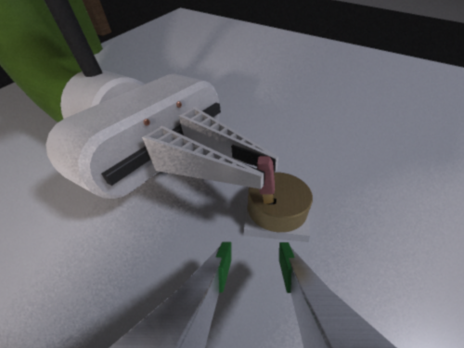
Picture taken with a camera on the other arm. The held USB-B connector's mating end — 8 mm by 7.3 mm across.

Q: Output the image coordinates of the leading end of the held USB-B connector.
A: [268, 200]
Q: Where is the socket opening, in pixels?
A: [271, 200]
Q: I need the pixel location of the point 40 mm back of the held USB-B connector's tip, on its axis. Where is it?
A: [263, 160]
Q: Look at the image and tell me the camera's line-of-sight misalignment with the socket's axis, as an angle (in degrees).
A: 44.1°
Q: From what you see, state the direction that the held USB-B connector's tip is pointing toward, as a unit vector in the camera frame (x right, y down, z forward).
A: [0.13, 0.65, 0.75]
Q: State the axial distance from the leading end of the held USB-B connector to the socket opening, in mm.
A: 1 mm
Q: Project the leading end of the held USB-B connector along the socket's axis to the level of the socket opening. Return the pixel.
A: [268, 200]
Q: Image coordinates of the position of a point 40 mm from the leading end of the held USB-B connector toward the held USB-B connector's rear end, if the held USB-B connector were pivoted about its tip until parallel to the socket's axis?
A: [274, 159]
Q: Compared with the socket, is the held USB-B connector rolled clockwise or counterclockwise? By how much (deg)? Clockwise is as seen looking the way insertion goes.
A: Hard to tell from this view: somewhere between 31.0° clockwise and 2.0° counterclockwise. I'd look again from closer, or from another side.
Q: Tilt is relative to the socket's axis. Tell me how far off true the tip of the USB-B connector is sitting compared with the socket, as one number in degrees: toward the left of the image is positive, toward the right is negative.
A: -10.6°
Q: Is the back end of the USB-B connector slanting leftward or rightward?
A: It slants leftward.
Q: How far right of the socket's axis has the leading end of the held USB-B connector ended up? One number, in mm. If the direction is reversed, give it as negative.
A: -2
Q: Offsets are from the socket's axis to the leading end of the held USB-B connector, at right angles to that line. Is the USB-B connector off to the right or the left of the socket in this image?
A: The left
